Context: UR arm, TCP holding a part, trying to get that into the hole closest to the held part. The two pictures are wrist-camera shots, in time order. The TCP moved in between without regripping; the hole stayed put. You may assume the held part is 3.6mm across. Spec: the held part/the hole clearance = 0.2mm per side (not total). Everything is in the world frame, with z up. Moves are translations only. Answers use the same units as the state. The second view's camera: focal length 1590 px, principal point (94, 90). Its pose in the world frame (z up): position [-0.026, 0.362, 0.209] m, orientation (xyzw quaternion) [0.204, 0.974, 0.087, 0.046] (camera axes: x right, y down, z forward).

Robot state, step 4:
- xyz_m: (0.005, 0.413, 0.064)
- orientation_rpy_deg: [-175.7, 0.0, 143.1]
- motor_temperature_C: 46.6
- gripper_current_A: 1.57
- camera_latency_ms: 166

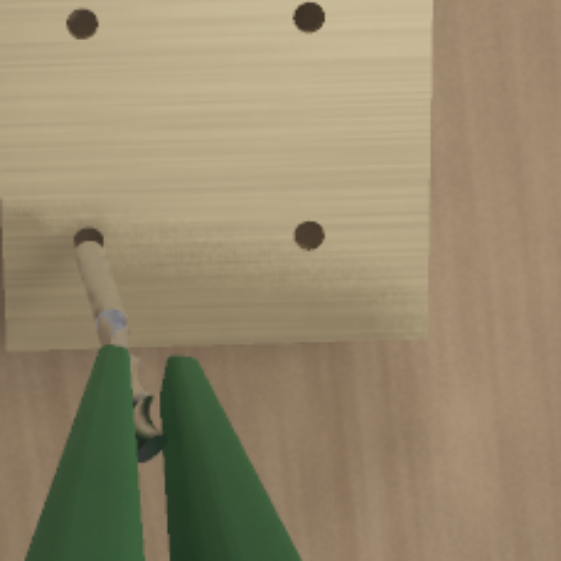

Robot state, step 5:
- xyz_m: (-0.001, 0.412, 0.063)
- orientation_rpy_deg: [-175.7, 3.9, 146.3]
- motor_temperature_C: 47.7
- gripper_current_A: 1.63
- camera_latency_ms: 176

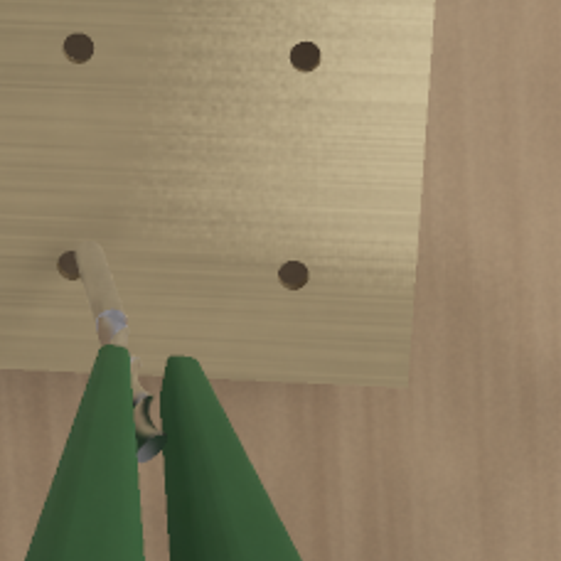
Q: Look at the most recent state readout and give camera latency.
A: 176 ms
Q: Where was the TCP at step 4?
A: (0.005, 0.413, 0.064)
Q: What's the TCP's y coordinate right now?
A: 0.412
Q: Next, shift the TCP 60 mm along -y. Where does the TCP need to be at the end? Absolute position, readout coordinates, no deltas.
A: (-0.001, 0.352, 0.063)
